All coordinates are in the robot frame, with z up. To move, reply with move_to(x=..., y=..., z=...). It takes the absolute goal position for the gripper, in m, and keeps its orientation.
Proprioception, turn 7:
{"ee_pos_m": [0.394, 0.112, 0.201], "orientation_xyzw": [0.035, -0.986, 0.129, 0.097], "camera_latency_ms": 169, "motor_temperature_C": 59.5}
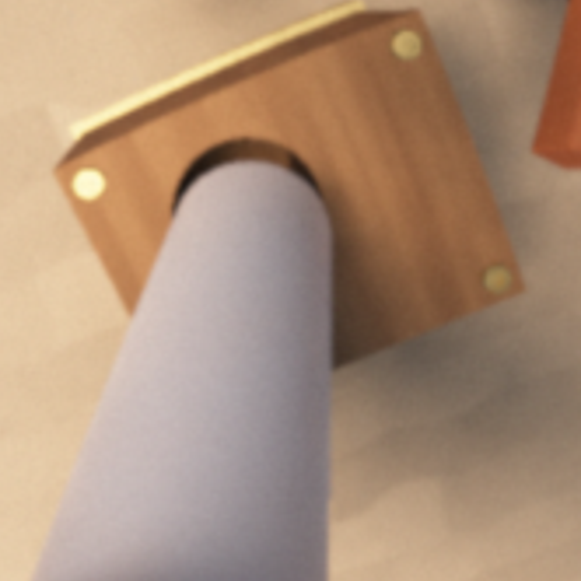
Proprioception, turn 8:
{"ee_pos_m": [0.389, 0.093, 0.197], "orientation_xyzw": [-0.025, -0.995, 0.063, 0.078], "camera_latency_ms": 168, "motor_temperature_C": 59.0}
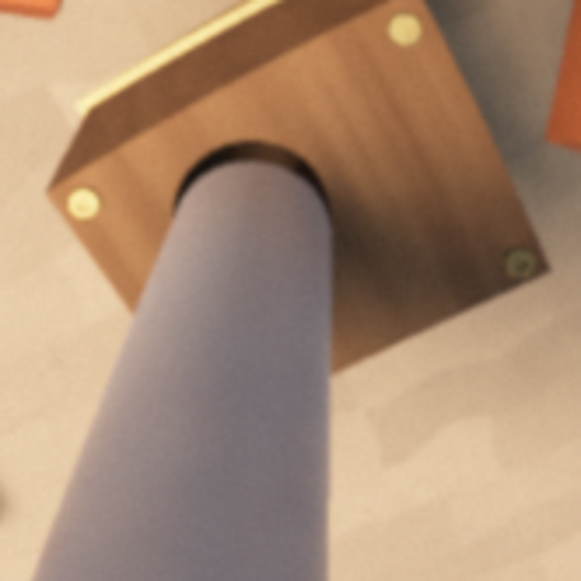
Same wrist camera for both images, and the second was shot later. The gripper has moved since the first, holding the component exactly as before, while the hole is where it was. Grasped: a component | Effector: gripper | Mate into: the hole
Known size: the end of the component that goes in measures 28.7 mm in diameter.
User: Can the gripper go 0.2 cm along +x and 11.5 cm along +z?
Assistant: move_to(x=0.391, y=0.093, z=0.312)
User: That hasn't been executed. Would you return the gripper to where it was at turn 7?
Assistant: move_to(x=0.394, y=0.112, z=0.201)
